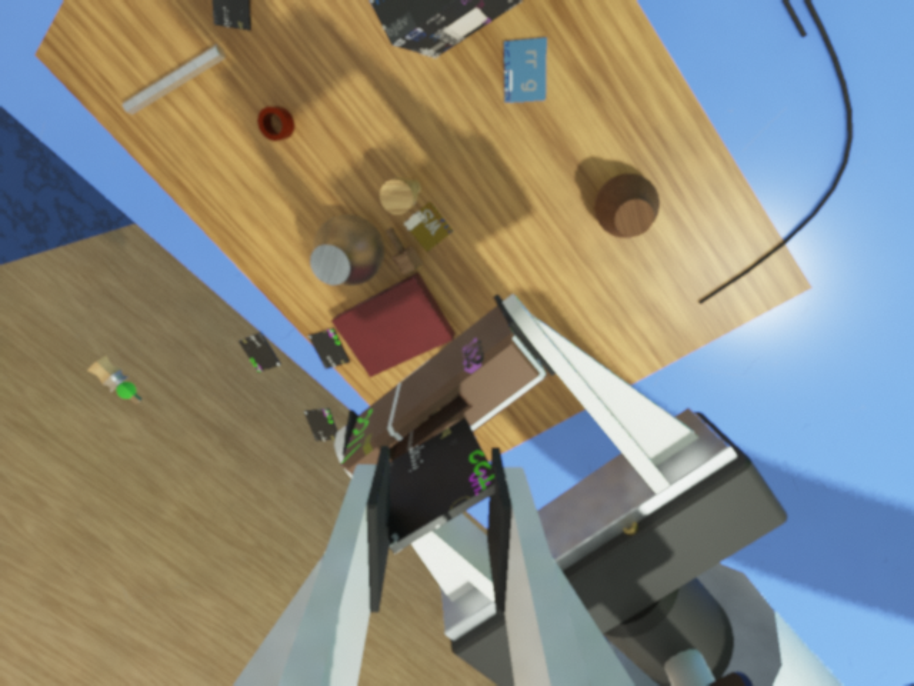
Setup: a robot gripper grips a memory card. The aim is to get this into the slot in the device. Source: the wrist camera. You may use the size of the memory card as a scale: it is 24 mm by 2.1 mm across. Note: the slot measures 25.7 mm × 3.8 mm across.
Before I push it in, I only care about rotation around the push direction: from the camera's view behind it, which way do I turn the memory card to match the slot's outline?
Counterclockwise

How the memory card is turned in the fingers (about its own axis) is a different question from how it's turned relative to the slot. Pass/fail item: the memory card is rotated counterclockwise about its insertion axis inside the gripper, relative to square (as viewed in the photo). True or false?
True

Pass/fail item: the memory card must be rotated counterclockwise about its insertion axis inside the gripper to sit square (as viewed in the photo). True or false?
False

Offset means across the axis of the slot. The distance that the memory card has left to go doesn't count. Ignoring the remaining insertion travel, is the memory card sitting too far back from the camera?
Yes.

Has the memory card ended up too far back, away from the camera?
Yes

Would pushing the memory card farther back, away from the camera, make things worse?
Yes

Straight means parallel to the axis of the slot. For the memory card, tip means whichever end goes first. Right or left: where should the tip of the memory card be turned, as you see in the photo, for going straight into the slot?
right

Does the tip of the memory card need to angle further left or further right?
Further right

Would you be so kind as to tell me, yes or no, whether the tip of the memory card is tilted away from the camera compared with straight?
Yes
